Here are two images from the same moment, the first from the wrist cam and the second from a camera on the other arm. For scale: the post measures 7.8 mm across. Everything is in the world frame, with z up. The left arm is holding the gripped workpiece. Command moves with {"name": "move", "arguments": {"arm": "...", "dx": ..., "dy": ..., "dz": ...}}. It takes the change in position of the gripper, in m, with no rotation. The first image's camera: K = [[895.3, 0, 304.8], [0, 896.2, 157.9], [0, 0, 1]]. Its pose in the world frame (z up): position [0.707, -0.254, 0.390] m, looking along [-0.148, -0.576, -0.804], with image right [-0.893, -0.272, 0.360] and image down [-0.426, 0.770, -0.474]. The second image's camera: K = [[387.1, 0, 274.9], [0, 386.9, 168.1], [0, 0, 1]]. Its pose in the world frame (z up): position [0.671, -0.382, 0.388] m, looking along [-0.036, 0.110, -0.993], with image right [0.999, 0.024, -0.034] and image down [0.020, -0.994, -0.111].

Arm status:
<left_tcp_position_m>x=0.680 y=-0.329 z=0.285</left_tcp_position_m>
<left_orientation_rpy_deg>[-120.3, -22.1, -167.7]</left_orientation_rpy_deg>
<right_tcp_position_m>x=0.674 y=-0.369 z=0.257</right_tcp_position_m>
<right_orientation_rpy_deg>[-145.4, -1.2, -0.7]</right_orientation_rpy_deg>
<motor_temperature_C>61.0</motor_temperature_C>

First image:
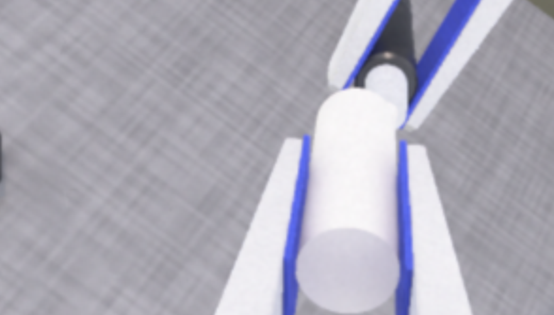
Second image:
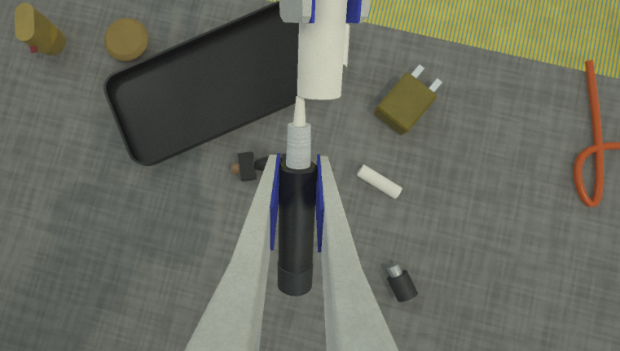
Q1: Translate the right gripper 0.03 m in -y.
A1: {"name": "move", "arguments": {"arm": "right", "dx": 0.000, "dy": -0.030, "dz": 0.000}}
